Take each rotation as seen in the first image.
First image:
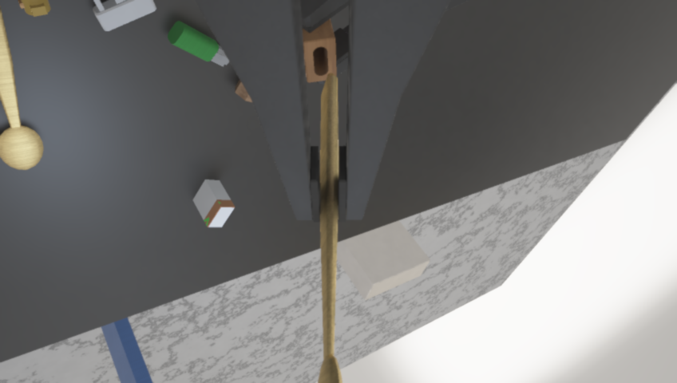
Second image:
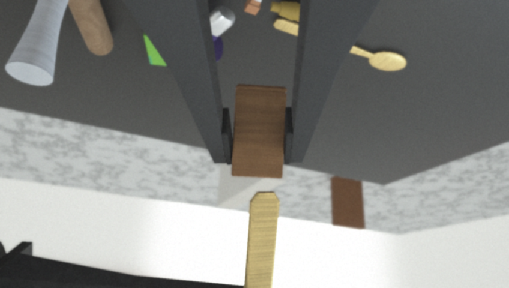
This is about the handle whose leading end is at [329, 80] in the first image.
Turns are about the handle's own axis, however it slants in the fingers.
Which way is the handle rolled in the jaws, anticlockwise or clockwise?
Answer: clockwise
